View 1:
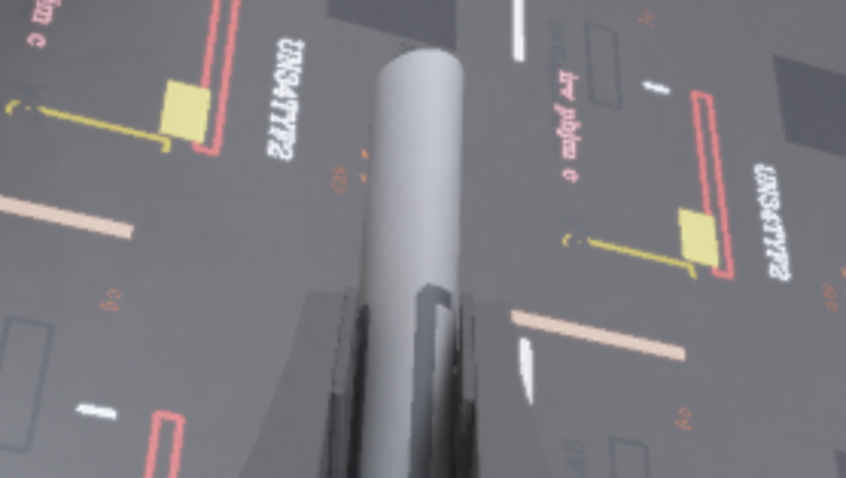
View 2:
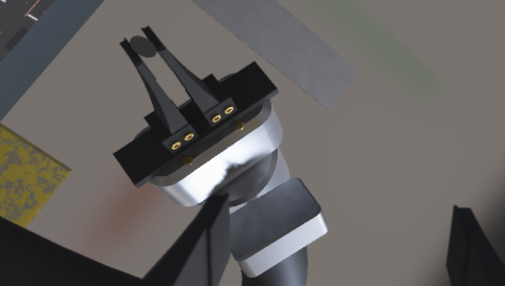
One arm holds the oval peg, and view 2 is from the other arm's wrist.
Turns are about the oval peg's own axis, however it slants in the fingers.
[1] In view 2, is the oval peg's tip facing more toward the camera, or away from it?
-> Toward

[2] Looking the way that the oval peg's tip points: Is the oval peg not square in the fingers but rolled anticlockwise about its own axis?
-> No

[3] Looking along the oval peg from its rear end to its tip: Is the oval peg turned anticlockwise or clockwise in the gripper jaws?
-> Clockwise

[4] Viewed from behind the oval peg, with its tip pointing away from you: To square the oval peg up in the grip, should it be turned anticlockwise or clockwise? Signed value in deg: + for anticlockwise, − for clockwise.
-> 21
